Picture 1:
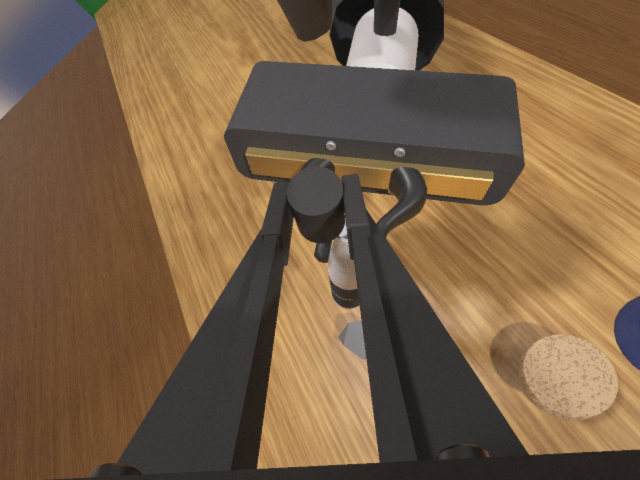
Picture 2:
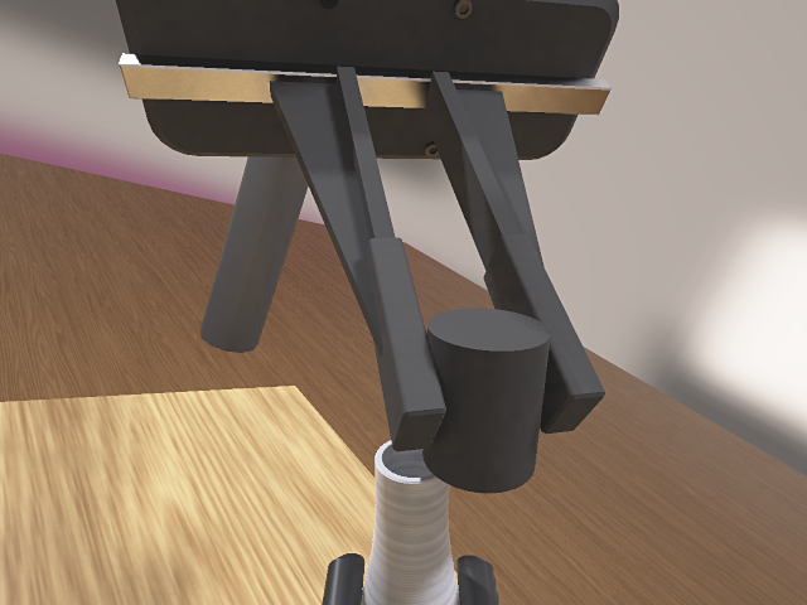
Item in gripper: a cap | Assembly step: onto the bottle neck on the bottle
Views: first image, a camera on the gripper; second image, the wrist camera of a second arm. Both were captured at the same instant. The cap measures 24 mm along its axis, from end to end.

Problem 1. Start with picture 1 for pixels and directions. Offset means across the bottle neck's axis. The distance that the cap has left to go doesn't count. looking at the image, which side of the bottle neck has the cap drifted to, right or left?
left

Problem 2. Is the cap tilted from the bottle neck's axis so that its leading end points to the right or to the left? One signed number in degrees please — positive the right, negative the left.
1

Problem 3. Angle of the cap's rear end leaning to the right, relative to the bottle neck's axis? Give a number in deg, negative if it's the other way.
-1

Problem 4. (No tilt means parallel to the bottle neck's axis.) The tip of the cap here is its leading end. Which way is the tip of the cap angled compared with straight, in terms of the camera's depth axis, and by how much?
Away from the camera, 2°

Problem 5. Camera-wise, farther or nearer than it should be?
Farther

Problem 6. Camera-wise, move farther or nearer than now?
Nearer

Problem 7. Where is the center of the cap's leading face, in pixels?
[321, 221]

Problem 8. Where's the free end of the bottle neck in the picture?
[348, 226]

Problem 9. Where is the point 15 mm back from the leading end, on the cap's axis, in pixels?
[317, 202]

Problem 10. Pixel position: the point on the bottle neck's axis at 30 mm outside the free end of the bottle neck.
[348, 183]

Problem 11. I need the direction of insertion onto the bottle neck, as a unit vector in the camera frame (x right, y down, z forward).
[0.08, 0.42, 0.91]

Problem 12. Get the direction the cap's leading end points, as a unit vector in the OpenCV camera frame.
[0.10, 0.39, 0.92]

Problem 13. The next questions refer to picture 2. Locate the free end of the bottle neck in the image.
[412, 457]

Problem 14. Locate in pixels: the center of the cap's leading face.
[477, 457]

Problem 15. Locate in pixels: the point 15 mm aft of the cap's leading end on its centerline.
[484, 377]

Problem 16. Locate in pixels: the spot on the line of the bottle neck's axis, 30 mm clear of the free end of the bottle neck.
[415, 290]

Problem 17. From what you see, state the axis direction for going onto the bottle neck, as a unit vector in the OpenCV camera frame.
[-0.01, 0.94, 0.33]

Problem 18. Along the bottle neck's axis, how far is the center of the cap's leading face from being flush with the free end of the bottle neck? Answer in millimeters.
0.4 mm

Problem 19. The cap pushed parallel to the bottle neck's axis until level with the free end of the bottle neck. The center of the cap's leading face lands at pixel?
[477, 459]

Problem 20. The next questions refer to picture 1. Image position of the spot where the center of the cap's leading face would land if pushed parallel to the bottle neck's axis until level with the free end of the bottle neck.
[321, 222]

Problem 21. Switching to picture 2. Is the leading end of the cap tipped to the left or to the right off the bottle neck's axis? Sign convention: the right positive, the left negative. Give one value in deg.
-1
